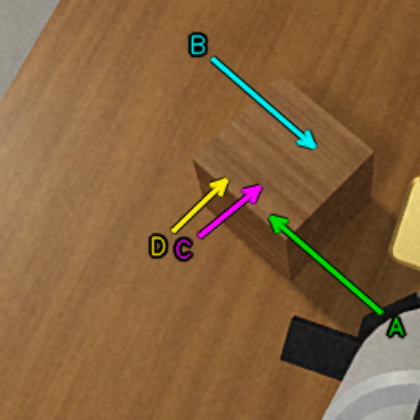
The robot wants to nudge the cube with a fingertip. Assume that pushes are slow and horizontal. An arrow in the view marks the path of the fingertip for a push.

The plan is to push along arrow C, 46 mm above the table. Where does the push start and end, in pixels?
From [200, 235] to [258, 188]

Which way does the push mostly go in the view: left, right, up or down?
right

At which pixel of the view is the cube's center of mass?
[286, 180]

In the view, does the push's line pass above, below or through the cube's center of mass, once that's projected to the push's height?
Through it

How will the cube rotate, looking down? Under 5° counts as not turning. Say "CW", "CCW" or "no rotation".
no rotation
